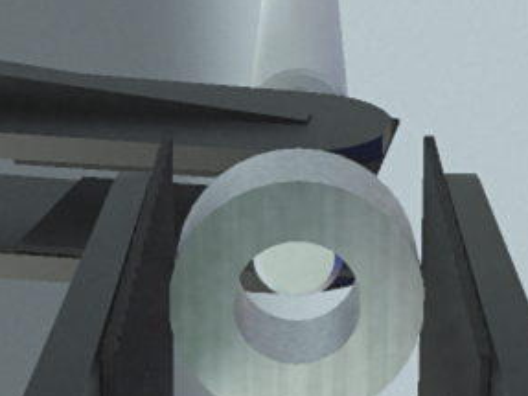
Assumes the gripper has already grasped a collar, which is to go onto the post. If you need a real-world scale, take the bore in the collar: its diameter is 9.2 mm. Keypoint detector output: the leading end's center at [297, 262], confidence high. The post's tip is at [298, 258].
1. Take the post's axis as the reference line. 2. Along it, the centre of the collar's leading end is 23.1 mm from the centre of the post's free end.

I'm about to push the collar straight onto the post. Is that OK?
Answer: No. Move the collar 9.0 mm further from the camera. Then guide it straight on.

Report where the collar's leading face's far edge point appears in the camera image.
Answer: [296, 375]

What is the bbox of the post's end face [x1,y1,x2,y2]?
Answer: [262, 223, 334, 292]

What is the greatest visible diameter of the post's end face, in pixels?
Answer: 73 px

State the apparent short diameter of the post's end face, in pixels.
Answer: 69 px

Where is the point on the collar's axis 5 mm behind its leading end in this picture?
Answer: [297, 289]

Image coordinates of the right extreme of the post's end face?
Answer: [334, 258]

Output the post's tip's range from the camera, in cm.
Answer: 14.8 cm

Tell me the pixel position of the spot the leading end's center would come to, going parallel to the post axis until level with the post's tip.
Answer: [298, 163]
